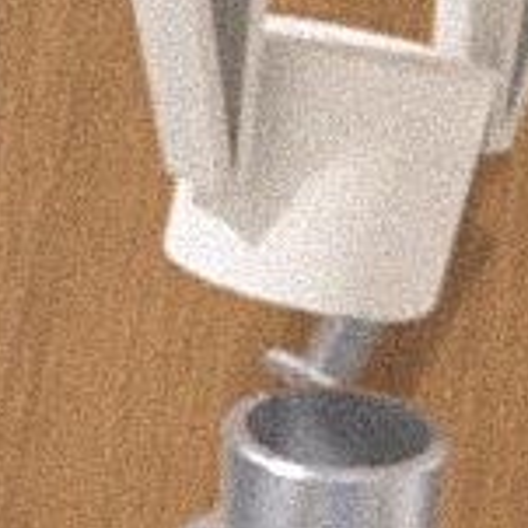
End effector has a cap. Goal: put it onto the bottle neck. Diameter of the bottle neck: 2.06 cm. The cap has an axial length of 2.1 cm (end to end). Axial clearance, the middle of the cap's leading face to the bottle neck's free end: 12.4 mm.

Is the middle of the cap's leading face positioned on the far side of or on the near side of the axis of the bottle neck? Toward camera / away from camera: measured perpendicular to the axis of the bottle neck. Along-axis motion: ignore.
far side
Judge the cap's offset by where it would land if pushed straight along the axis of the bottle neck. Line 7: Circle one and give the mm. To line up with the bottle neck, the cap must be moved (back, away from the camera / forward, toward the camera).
Forward, toward the camera, 6 mm
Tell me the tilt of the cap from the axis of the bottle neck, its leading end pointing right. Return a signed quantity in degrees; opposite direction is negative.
-9
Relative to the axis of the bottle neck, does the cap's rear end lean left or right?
right
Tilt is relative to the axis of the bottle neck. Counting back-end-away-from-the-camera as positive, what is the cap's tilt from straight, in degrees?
6 degrees
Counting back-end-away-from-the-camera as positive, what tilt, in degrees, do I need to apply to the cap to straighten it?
-6 degrees
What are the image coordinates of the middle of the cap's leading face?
[297, 274]
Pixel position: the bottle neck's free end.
[337, 427]
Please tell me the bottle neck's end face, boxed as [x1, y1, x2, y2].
[228, 384, 447, 476]
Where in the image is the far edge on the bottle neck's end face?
[339, 385]
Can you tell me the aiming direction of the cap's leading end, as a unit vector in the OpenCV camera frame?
[-0.18, 0.92, 0.35]
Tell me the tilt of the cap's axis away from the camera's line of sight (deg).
77
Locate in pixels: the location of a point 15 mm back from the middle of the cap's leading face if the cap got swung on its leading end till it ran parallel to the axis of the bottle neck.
[311, 114]
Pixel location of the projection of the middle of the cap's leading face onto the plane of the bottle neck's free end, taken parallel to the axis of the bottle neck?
[287, 398]
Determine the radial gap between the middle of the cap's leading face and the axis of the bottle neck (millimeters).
7
